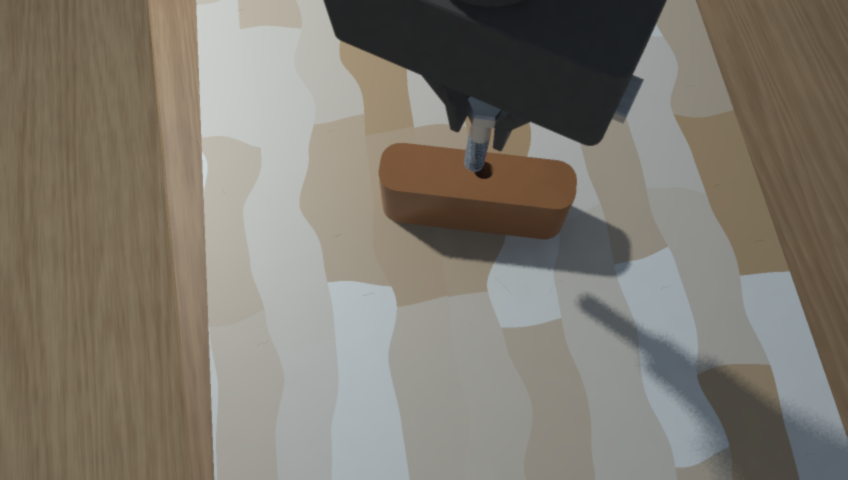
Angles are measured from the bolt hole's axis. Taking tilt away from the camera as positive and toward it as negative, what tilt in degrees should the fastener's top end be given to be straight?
+3.5°
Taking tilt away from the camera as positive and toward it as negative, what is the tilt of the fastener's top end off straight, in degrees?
-3.5°
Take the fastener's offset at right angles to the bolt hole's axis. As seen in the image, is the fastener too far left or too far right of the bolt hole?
Too far left
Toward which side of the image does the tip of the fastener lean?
Left
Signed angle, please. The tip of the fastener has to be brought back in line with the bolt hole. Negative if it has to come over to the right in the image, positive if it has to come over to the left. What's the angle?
-1.7°
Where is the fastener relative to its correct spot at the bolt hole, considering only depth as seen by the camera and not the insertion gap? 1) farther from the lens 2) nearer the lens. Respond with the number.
2
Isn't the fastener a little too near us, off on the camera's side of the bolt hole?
Yes
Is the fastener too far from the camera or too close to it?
Too close to the camera, by 16.8 mm.
